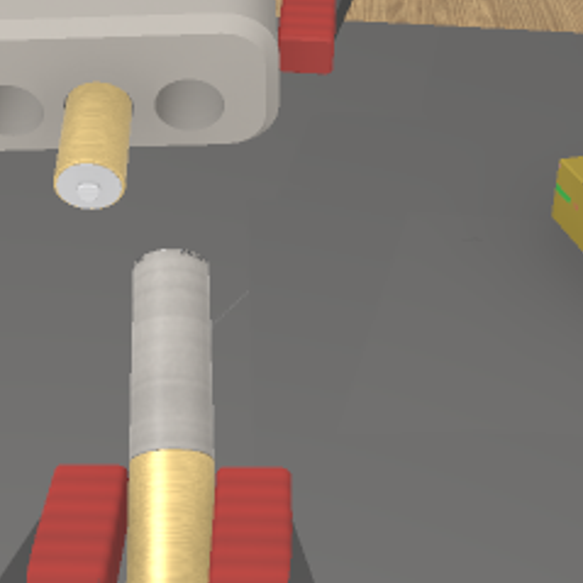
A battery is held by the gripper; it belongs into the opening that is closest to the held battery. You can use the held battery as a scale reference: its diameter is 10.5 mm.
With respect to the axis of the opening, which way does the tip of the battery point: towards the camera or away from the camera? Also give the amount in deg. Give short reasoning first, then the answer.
Tip at (171, 265)
30 mm back along its center line: (171, 492)
If it were straight, that would be at (163, 472)
The difference has a component of 24.5 px away from the camera
At about 4.25 px/mm, that's 24.5 / 4.25 = 5.8 mm
Its back end leans asin(5.8 / 30) = 11° that way, so its tip points towards the camera
So: towards, 11 degrees
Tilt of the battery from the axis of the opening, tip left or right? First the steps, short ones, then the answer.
Tip at (171, 265)
30 mm back along its center line: (171, 492)
If it were straight, that would be at (163, 472)
The difference has a component of 9.2 px right
At about 8.42 px/mm, that's 9.2 / 8.42 = 1.1 mm
Its back end leans asin(1.1 / 30) = 2° that way, so its tip points left
So: left
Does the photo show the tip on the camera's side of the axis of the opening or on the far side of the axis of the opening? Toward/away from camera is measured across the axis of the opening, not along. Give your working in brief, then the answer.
Tip at (171, 265), opening at (189, 105)
Gap along the axis ≈ 28.0 mm
Pushed straight in, it lands at (176, 124)
Its miss has a component of 19.8 px away from the camera
Scale that way ≈ 4.55 px/mm
Offset = 19.8 / 4.55 = 4.4 mm
So: far side
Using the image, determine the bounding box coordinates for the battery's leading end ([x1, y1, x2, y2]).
[135, 247, 207, 281]
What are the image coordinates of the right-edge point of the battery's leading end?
(207, 264)
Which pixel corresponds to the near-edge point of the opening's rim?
(190, 79)
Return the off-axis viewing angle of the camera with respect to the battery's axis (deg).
63 degrees
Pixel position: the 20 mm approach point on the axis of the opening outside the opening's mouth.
(187, 201)
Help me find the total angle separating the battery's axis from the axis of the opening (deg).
11 degrees
